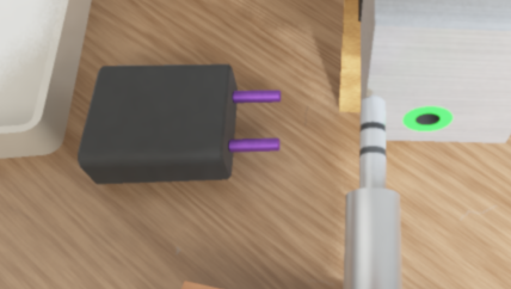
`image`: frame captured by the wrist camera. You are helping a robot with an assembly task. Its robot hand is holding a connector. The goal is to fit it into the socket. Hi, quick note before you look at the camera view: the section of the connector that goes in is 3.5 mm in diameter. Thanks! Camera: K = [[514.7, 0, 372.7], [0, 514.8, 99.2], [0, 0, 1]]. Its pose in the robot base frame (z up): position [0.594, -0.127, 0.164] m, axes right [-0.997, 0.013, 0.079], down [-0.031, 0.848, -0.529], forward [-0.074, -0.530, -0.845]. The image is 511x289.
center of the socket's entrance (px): (427, 119)
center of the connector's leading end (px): (372, 99)
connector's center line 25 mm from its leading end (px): (372, 286)
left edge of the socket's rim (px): (414, 119)
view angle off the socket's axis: 60°
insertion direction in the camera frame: [-0.01, -0.85, 0.53]
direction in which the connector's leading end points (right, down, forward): [0.00, -0.89, 0.46]
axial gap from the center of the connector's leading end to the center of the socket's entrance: 3 mm
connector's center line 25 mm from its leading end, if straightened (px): (375, 283)
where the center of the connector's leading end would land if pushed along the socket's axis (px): (372, 79)
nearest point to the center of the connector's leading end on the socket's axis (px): (429, 137)
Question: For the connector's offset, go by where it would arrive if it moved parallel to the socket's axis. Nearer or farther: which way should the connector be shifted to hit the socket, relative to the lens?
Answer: Farther
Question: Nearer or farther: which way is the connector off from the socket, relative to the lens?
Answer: Nearer
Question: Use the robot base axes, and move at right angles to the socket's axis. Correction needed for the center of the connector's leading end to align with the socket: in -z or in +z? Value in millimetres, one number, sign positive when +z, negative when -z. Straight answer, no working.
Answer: -11
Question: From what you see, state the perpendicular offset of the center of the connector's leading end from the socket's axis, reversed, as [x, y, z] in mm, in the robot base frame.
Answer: [-9.9, 0.0, -10.9]
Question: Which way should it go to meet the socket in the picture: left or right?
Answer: Right
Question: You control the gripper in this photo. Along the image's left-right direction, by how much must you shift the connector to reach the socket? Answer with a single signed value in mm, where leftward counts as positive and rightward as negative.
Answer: -8 mm
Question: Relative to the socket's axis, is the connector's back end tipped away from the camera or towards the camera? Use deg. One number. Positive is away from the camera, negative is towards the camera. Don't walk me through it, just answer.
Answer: 4
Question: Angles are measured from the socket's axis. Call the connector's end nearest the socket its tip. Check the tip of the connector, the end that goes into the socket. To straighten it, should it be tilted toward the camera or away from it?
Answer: Away from it
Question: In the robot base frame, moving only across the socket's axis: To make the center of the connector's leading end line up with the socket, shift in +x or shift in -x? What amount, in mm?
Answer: -x, 10 mm
